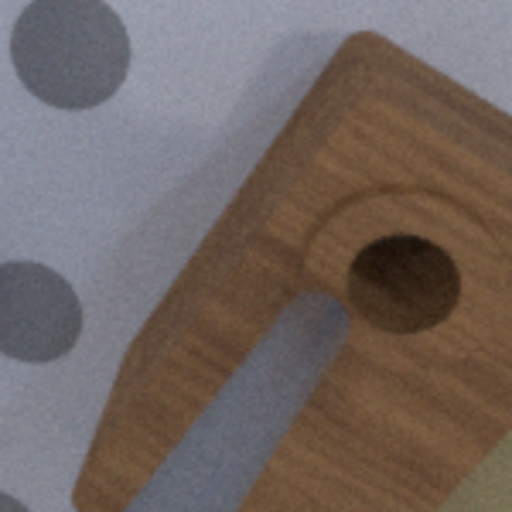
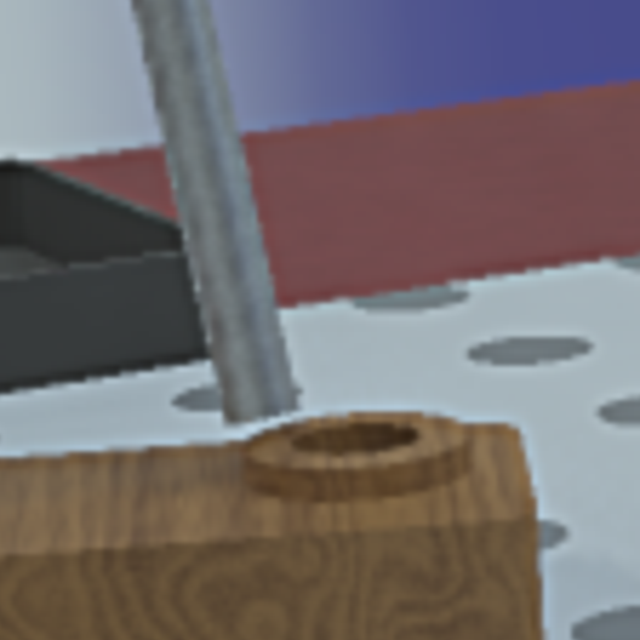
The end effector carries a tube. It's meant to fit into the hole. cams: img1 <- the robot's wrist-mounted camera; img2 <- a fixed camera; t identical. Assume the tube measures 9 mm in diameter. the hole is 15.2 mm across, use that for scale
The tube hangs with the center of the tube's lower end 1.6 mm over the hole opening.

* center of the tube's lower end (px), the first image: (318, 320)
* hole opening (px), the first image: (402, 284)
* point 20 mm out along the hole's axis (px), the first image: (413, 357)
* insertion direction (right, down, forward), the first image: [0.24, -0.27, 0.93]
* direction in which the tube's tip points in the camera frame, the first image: [0.51, -0.25, 0.83]
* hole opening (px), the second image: (355, 439)
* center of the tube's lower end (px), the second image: (263, 419)
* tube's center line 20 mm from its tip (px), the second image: (226, 251)
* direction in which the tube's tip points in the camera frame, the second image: [0.22, 0.97, 0.11]
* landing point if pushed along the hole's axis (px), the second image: (264, 432)
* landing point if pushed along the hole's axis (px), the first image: (318, 315)
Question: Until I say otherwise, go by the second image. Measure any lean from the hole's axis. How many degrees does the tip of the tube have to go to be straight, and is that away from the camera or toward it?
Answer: 14°, away from the camera
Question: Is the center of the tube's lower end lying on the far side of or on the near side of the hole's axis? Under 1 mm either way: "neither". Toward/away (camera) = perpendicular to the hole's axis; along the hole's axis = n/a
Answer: far side
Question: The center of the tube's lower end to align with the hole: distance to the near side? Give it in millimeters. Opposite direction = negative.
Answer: 6.6
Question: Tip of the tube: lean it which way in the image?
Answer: Left
